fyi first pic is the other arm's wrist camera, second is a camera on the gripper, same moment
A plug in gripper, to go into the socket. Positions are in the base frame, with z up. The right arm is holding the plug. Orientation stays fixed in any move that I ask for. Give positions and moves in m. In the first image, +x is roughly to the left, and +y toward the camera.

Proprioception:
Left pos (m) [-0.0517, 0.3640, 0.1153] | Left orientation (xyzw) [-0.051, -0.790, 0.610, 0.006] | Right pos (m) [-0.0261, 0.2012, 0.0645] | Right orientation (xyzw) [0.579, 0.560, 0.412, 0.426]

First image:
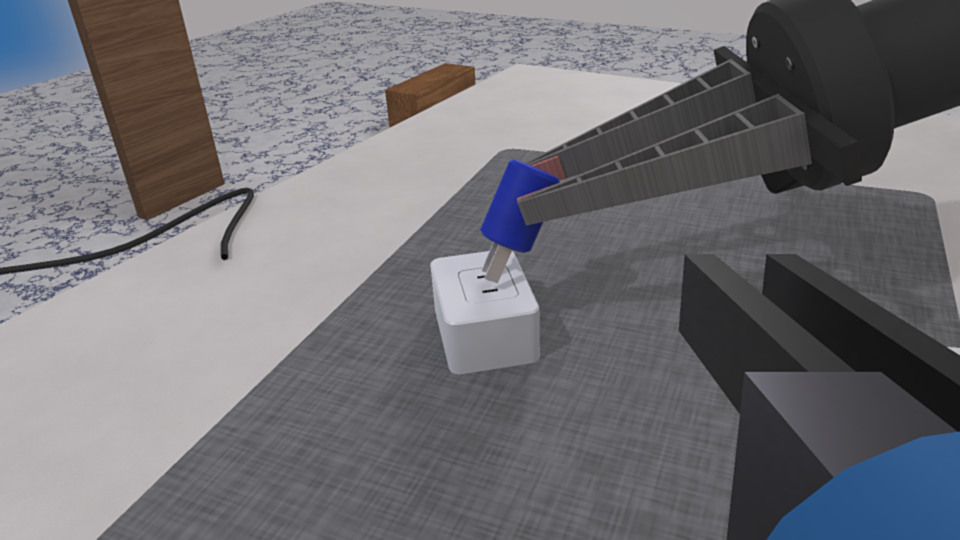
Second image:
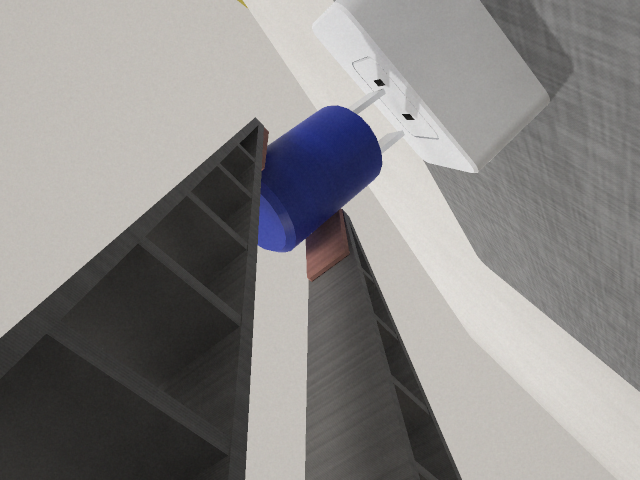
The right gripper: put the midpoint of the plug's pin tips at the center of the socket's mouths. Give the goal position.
[-0.0253, 0.2000, 0.0605]
